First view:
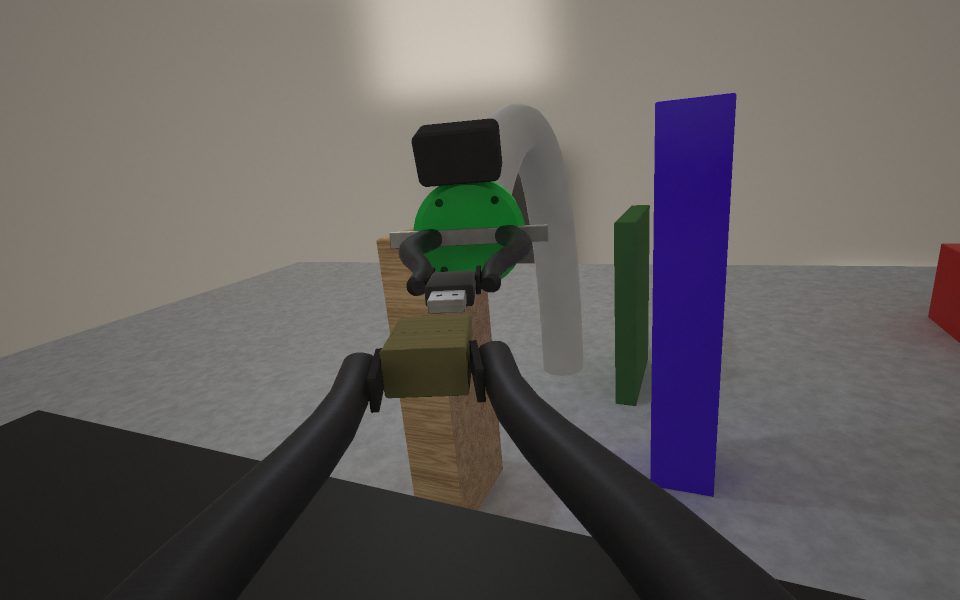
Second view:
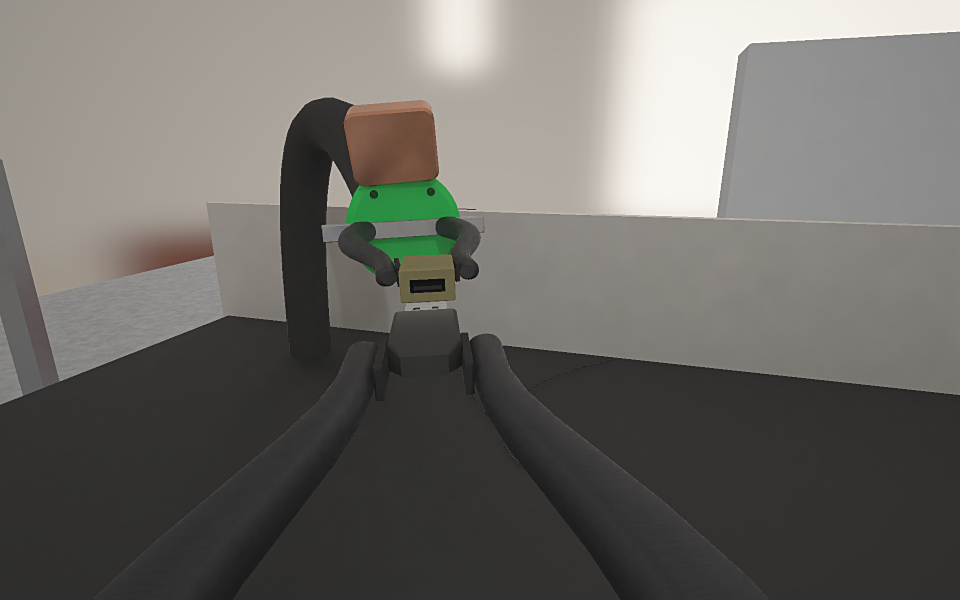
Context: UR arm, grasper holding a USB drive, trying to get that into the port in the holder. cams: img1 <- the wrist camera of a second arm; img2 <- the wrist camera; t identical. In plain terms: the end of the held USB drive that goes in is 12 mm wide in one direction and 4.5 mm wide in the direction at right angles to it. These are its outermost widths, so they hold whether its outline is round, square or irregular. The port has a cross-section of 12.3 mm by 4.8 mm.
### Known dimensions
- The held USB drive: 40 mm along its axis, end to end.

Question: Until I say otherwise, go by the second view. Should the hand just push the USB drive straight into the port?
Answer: Yes. It's lined up and straight, so slide it straight in.

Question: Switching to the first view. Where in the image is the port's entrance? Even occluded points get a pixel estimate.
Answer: (436, 335)

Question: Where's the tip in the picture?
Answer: (446, 306)

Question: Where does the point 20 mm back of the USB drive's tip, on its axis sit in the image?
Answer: (451, 290)

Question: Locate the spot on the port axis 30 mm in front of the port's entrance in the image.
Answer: (446, 304)

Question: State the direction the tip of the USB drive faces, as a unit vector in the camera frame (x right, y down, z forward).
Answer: [-0.03, 0.28, -0.96]

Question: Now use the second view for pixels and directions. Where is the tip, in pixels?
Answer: (426, 309)

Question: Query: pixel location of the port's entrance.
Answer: (427, 285)

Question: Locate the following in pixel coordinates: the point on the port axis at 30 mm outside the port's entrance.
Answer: (426, 312)

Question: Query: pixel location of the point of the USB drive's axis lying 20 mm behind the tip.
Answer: (425, 333)

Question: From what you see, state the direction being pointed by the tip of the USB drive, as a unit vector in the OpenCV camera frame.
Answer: [-0.09, -0.29, 0.95]

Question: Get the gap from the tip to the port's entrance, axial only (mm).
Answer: 27.1

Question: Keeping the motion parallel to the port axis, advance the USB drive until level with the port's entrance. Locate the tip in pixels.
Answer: (427, 285)

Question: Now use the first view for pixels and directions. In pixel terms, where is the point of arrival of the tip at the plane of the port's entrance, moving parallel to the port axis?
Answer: (436, 335)
